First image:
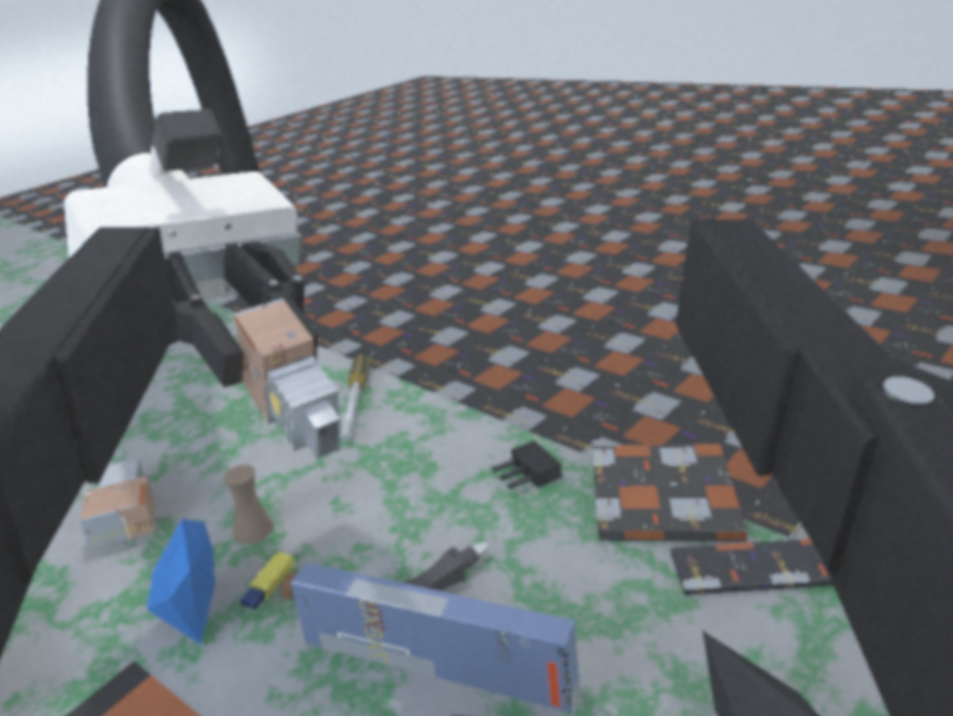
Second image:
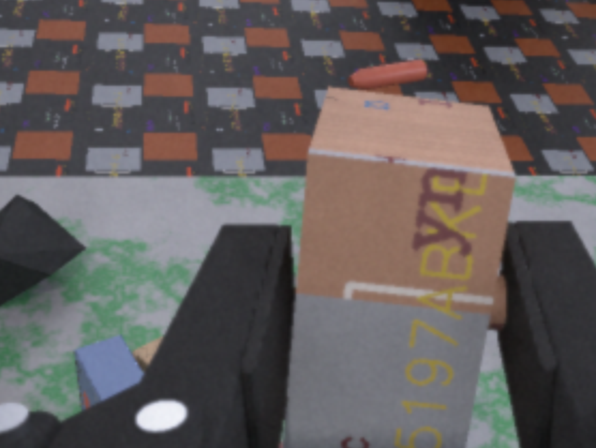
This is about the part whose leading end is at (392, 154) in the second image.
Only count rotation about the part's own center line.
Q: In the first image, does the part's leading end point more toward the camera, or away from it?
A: Toward
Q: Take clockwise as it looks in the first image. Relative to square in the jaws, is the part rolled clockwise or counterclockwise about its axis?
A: Counterclockwise
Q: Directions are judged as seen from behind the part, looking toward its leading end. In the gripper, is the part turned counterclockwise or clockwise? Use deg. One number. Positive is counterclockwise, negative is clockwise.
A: -8
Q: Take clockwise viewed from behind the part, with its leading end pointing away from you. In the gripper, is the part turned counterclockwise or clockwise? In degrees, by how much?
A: Clockwise, 8°
